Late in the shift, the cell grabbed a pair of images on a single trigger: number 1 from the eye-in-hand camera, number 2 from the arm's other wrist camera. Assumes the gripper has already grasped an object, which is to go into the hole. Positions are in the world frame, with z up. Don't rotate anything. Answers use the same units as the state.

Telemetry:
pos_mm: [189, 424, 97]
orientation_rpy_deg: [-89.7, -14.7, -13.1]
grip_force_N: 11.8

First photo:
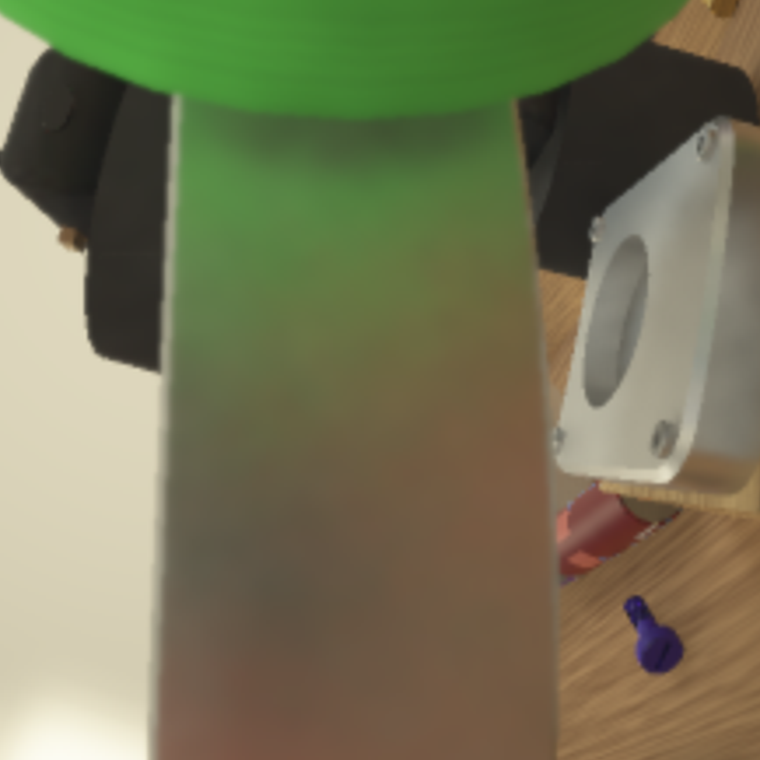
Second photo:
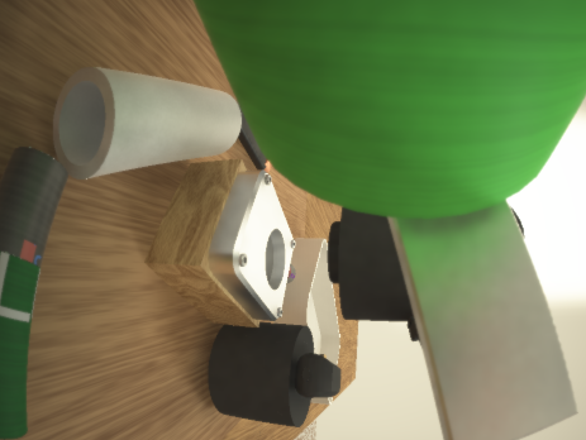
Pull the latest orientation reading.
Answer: [-89.7, -14.7, -13.1]

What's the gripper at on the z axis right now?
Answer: 97 mm

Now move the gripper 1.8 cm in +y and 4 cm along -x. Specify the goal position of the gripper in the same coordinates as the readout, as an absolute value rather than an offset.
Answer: [149, 442, 97]
